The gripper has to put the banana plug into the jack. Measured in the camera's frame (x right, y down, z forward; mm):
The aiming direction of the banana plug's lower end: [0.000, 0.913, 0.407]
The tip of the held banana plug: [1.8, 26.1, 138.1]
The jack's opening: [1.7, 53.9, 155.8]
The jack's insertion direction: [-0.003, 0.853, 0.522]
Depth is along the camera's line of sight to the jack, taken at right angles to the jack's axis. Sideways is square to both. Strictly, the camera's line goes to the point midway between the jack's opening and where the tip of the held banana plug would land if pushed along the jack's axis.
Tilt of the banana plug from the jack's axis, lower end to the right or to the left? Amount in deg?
0°
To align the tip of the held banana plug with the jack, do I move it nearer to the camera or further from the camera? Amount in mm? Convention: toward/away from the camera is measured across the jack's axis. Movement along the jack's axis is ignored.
further, 1 mm
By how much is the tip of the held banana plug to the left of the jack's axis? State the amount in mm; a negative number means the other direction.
0
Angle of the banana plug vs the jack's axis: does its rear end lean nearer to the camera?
no
